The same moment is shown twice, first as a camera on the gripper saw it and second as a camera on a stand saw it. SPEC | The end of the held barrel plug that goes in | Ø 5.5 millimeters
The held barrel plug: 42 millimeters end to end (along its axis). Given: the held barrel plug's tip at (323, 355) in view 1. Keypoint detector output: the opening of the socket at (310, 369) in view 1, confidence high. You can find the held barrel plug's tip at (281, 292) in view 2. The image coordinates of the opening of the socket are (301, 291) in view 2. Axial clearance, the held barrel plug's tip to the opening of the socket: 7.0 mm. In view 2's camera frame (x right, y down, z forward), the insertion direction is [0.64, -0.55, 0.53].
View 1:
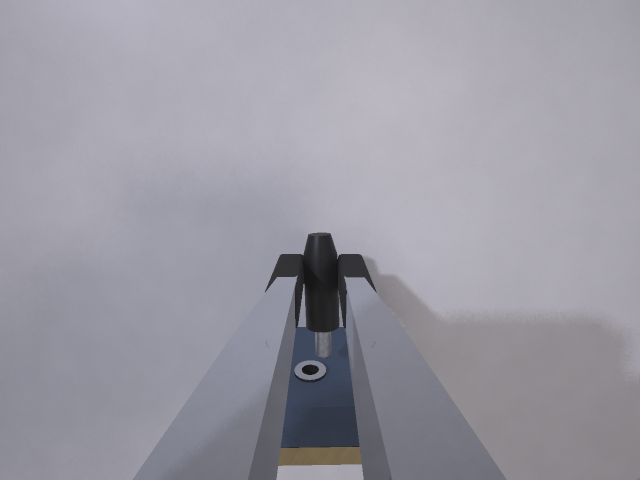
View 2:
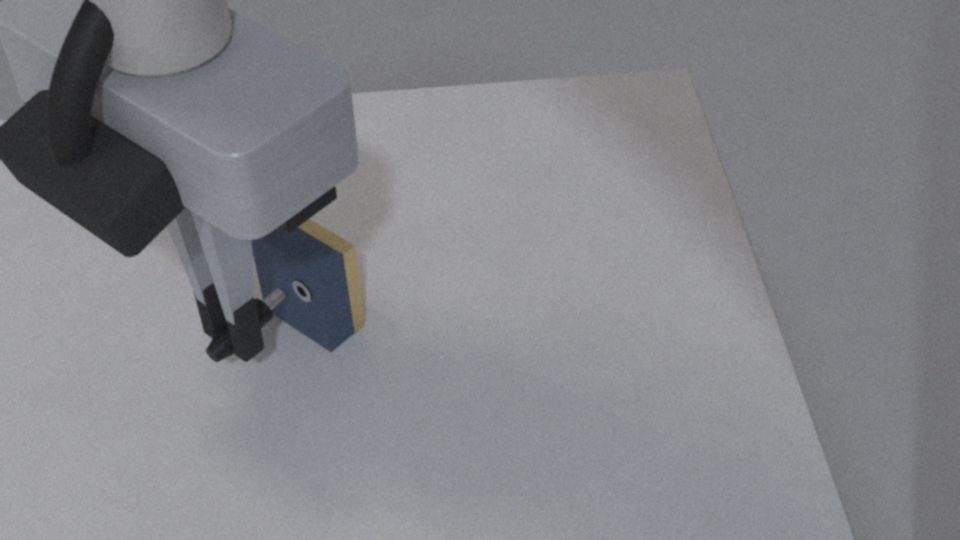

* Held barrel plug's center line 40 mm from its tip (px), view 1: (319, 240)
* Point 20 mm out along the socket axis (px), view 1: (310, 318)
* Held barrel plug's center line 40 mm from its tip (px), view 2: (215, 352)
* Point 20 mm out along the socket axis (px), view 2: (267, 317)
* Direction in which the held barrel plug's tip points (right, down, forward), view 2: [0.61, -0.62, 0.49]
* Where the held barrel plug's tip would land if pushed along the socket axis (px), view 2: (293, 283)
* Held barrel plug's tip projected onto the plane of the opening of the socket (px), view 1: (323, 373)

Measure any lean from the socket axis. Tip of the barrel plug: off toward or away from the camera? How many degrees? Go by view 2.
Toward, 2°

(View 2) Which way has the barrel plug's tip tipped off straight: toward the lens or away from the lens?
Toward the lens, by 2°.

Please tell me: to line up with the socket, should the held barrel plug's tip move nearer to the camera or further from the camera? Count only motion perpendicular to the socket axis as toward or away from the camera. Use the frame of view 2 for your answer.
Nearer

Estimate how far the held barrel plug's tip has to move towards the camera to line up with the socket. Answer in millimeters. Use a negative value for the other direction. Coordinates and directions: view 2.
1.3

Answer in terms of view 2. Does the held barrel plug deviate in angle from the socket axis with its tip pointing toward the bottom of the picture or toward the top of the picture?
Up

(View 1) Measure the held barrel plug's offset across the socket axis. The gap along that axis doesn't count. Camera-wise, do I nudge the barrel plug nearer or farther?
farther

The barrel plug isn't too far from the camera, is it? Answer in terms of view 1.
No, it isn't.
